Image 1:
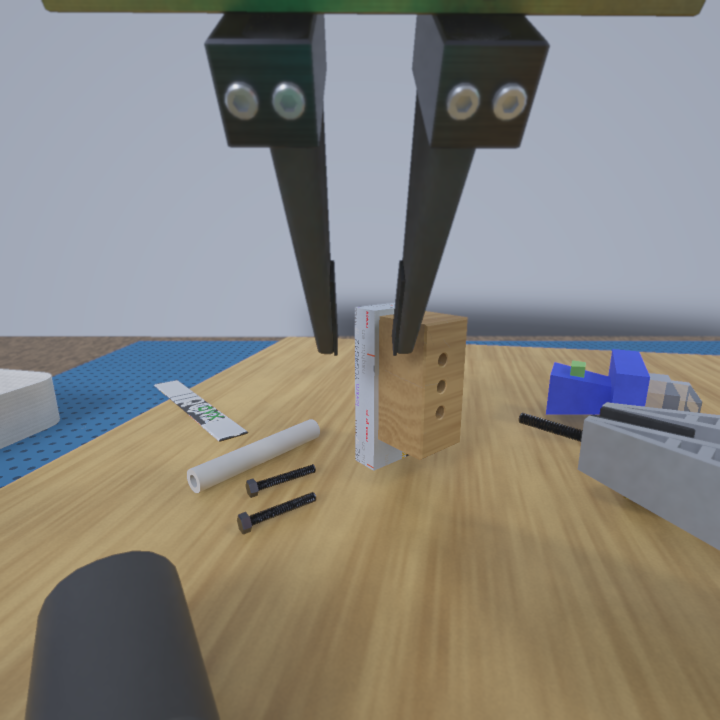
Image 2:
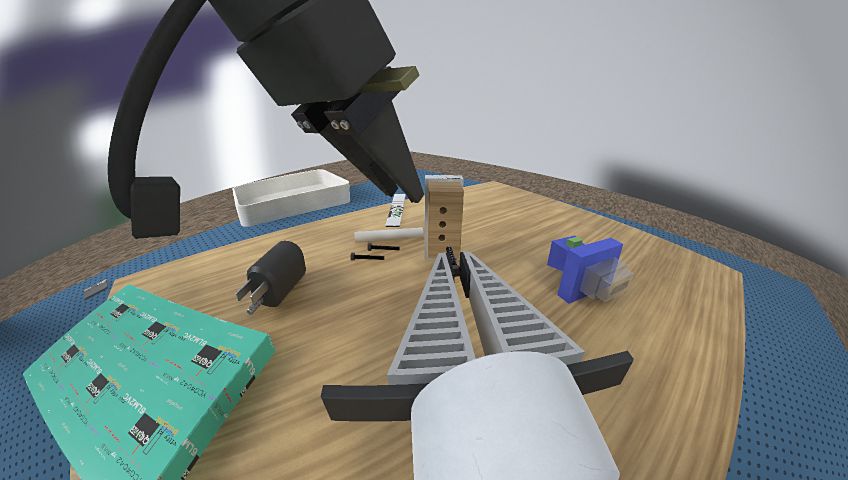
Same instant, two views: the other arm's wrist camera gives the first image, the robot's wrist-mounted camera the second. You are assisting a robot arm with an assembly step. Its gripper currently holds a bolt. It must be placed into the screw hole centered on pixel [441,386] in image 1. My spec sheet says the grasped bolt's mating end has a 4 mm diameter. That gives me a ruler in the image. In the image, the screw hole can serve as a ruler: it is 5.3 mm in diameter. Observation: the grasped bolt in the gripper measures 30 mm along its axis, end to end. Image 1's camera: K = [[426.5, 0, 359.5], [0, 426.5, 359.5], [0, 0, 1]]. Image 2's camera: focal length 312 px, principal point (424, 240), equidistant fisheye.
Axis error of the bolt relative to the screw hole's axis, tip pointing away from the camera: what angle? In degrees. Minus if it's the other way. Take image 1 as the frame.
-3
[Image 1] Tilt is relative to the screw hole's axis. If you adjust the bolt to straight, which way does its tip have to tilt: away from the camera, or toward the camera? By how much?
Away from the camera, 3 degrees
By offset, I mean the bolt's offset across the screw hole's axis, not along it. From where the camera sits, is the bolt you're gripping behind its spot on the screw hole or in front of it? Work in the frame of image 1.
Behind
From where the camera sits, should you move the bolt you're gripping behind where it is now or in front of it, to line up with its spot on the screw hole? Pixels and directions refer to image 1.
In front
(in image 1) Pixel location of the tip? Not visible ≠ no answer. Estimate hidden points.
(521, 417)
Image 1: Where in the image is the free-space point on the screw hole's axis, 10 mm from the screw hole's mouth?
(462, 393)
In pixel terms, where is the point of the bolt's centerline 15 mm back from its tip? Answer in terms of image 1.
(565, 431)
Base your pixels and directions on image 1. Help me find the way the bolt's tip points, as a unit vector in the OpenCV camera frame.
[-0.68, -0.19, 0.71]
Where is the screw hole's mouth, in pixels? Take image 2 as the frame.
(442, 224)
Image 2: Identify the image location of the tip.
(448, 248)
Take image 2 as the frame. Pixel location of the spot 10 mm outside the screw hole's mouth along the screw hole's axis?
(443, 230)
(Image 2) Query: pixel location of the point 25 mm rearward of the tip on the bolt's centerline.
(454, 268)
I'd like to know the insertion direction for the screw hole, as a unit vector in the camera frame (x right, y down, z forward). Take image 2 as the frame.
[0.00, -0.43, 0.90]
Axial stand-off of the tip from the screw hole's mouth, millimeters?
33.2 mm
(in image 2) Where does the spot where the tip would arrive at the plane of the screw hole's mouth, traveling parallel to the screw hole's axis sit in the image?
(445, 228)
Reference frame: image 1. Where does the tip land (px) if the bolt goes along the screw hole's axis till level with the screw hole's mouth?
(445, 393)
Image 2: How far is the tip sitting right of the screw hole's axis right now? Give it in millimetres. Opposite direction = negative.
1.8
